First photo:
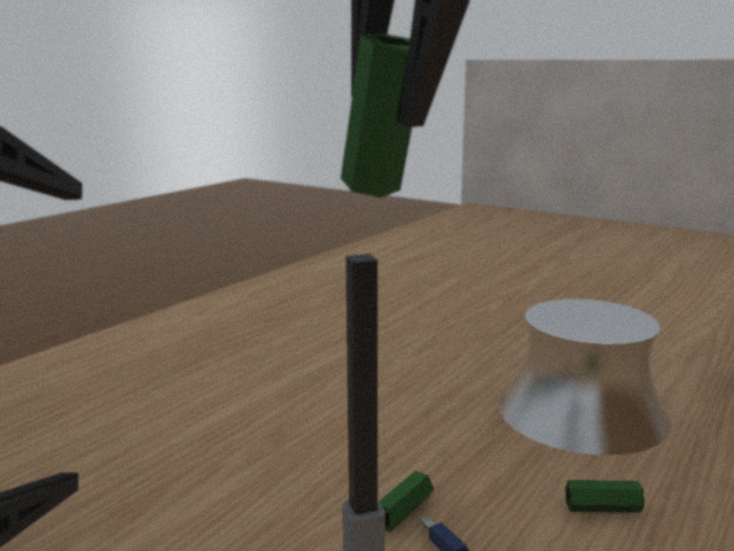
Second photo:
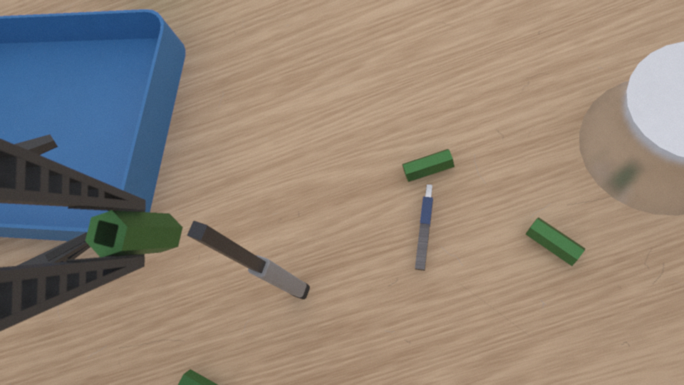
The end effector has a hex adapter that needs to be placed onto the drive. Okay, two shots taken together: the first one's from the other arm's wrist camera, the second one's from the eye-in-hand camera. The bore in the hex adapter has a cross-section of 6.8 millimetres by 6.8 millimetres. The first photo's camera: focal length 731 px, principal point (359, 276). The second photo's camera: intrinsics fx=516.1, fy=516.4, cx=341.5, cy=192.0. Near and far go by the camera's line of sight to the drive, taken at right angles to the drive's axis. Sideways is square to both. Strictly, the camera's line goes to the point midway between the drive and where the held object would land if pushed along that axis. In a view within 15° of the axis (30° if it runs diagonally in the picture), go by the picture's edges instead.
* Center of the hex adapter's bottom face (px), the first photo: (370, 185)
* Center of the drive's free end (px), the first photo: (361, 258)
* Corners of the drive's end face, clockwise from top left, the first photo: (344, 255), (369, 253), (378, 260), (353, 262)
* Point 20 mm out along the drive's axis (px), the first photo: (361, 174)
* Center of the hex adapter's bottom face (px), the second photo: (165, 233)
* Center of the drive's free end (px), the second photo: (197, 230)
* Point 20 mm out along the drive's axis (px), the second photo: (170, 215)
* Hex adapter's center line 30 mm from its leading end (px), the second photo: (109, 233)
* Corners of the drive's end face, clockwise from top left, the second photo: (193, 220), (207, 224), (200, 240), (186, 235)
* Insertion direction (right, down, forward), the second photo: [0.19, 0.33, 0.93]
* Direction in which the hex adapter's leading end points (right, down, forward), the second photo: [0.20, 0.07, 0.98]
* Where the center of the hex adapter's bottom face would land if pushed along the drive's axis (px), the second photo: (190, 245)
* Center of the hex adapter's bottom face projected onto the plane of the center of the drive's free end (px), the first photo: (370, 264)
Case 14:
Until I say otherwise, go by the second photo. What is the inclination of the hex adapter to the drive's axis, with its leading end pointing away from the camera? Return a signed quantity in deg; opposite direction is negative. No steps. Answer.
+6.6
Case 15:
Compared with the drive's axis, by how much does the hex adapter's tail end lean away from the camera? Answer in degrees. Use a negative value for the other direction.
-6.6
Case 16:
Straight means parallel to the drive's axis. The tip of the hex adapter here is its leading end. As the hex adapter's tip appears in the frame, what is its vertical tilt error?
Tip tilted up
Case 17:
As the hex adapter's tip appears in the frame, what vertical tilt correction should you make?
Tip tilted down
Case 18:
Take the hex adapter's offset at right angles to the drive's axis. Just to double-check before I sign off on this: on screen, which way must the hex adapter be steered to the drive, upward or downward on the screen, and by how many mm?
Upward, 6.1 mm
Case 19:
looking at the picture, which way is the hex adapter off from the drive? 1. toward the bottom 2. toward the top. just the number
1
